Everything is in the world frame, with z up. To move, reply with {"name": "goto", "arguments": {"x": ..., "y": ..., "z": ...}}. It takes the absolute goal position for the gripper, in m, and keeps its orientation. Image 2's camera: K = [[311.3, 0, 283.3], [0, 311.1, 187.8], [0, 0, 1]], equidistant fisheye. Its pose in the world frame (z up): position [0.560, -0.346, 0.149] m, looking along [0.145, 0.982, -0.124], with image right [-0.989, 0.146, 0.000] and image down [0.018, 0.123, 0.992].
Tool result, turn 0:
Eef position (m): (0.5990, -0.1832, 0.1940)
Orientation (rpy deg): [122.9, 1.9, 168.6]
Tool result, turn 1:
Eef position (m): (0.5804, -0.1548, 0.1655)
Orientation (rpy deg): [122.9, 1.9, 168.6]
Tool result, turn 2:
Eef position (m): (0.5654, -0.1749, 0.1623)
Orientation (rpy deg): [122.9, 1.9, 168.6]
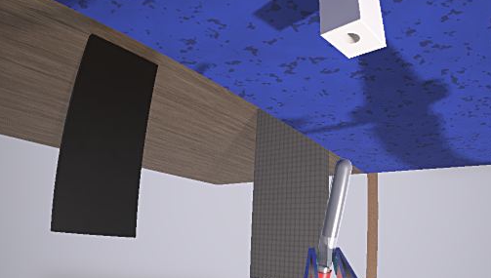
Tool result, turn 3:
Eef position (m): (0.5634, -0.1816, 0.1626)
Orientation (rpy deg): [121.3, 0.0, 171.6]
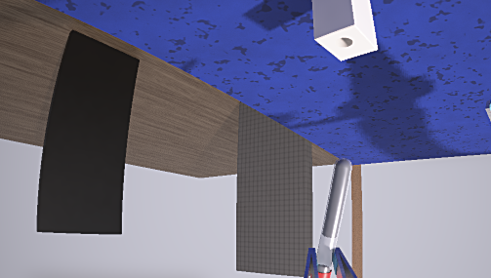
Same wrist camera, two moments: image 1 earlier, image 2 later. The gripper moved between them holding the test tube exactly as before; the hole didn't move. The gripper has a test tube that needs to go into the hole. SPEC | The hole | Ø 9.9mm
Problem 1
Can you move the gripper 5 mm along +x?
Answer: {"name": "goto", "arguments": {"x": 0.5684, "y": -0.1816, "z": 0.1626}}
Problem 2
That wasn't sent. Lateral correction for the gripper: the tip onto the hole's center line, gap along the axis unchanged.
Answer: {"name": "goto", "arguments": {"x": 0.5600, "y": -0.1815, "z": 0.1626}}
